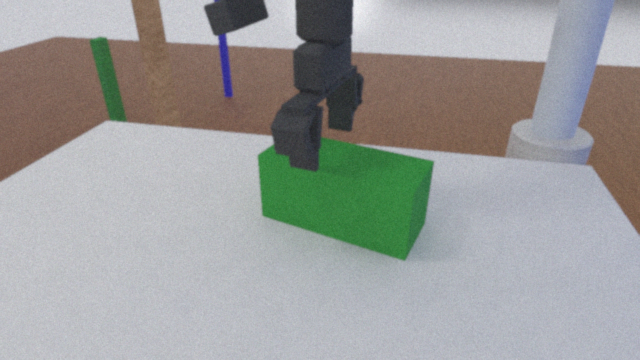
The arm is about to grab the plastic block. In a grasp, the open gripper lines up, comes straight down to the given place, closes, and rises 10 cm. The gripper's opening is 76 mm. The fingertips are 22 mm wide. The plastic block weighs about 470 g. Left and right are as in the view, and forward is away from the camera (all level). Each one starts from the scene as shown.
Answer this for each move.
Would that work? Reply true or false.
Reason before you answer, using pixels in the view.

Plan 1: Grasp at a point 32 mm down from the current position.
Open fingertips: [306, 200] and [338, 161]
Their height above the table: 38 mm
Way in: clear.
The fingers overlap it by 26 mm from their tips.
Width at the pads: 60 mm
Once gripped, the pads press on it about 5° from head-on.
Weight: about 470 g
Center of mass: [343, 190], 20 mm horizontally from the middle of where it's gripped
The pads can hold that.
Answer: true

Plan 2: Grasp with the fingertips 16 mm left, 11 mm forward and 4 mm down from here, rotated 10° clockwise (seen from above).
Open fingertips: [280, 162] and [328, 131]
Their height above the table: 66 mm
Way in: clear.
Between the pads: nothing. They close 2 mm short of it.
Answer: false
